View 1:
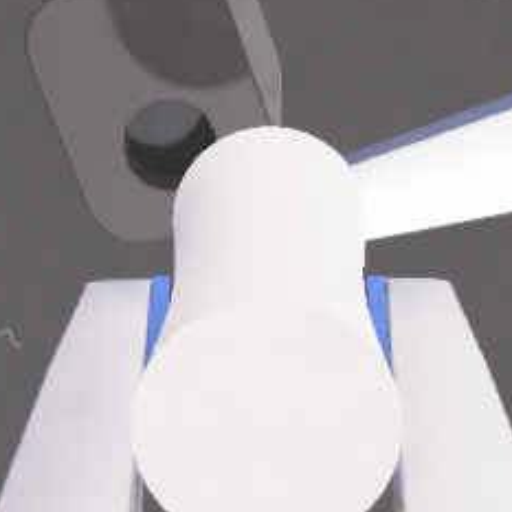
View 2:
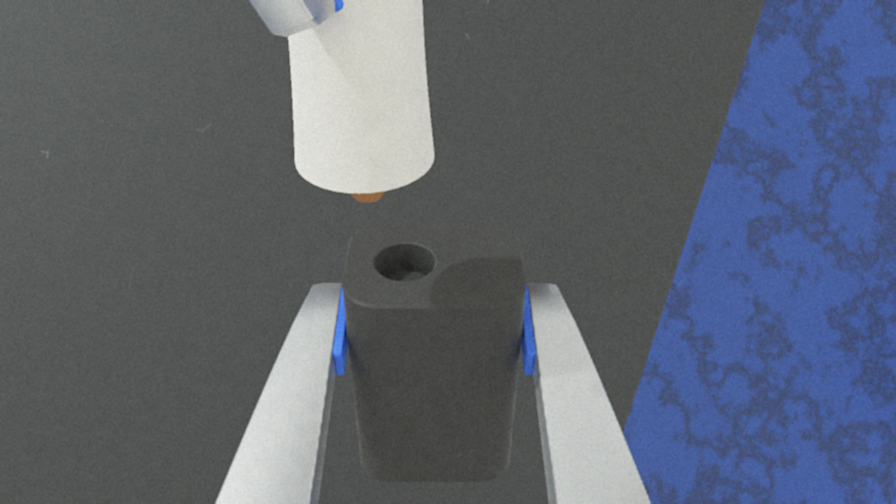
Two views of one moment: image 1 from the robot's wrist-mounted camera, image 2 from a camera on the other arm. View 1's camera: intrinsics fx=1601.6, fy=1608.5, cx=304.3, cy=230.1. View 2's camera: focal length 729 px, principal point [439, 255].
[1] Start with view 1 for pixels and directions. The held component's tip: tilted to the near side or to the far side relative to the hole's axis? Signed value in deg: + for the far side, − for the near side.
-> 0.0

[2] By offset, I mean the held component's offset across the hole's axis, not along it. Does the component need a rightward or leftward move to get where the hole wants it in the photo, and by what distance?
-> Leftward, 13.8 mm

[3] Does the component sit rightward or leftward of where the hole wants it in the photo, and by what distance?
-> Rightward, 13.8 mm
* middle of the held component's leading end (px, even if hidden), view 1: [270, 202]
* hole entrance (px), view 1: [169, 146]
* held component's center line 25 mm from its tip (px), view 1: [269, 270]
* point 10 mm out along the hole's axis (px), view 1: [164, 165]
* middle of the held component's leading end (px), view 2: [367, 195]
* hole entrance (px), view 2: [404, 260]
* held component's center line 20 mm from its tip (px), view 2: [360, 86]
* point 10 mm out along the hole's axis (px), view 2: [403, 221]
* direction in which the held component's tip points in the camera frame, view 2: [0.00, 0.79, 0.61]
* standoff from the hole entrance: 24.4 mm
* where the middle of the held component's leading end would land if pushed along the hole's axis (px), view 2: [375, 301]
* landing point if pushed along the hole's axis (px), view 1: [270, 150]

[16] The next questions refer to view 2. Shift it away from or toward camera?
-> Away

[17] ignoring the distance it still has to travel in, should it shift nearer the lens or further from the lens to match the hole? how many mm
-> further from the lens, 12.4 mm

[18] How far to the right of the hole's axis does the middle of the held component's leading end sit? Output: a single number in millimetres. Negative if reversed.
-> -6.2
